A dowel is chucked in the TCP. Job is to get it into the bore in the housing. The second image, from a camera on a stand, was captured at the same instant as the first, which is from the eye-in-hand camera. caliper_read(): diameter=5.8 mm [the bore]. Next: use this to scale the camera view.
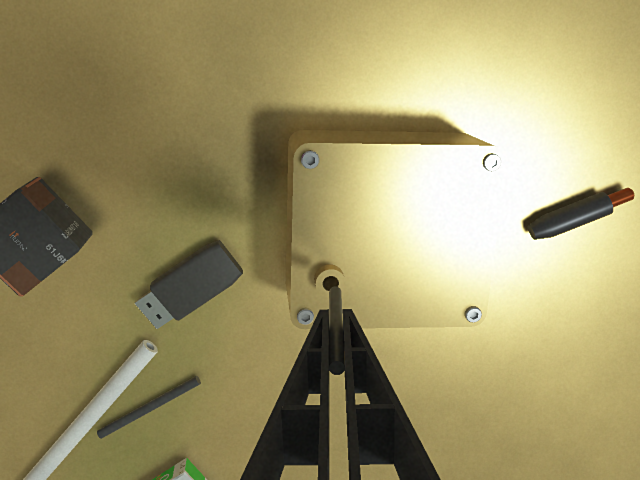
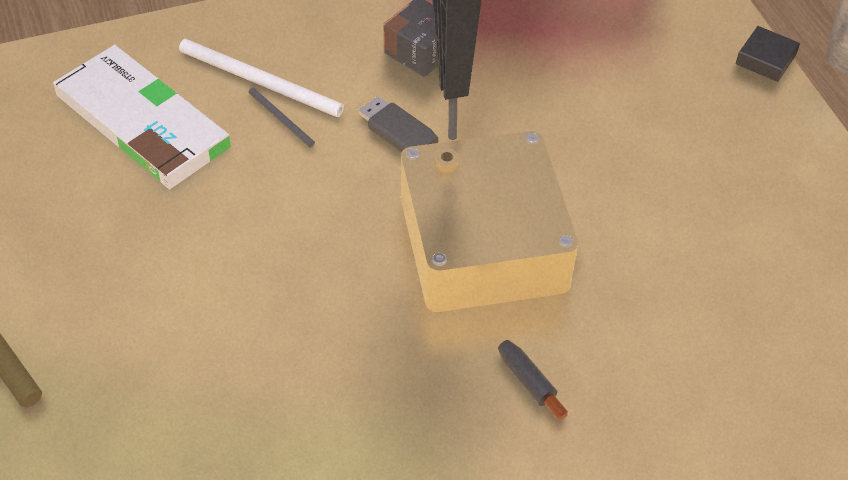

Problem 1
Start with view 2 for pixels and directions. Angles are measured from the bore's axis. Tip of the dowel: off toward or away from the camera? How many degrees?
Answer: Toward, 6.6°

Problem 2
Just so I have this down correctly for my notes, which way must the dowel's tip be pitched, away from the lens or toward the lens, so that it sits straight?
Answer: Away

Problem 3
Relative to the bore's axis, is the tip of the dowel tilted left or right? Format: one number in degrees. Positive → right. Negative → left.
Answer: 1.8

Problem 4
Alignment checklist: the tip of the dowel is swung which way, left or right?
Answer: right

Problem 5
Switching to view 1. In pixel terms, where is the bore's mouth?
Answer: x=330, y=283

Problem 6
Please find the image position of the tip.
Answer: x=335, y=292

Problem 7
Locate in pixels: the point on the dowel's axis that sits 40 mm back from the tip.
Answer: x=336, y=350

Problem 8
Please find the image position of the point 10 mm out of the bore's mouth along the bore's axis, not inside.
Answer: x=334, y=294

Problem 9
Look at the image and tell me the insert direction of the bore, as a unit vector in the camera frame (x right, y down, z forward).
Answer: [-0.10, -0.31, 0.95]

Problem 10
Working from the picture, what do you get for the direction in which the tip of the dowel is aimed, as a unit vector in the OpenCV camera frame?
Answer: [0.02, -0.31, 0.95]

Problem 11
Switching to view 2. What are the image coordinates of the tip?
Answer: x=452, y=137

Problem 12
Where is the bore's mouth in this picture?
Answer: x=447, y=156

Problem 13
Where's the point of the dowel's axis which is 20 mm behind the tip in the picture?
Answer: x=452, y=102

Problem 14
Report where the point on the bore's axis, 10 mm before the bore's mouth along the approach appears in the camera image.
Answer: x=447, y=141

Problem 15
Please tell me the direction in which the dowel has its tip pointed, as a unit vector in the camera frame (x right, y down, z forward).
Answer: [0.00, 0.71, 0.71]

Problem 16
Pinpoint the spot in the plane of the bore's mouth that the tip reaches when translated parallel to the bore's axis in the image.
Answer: x=451, y=155

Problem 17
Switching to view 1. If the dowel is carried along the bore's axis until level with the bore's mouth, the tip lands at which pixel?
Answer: x=330, y=277
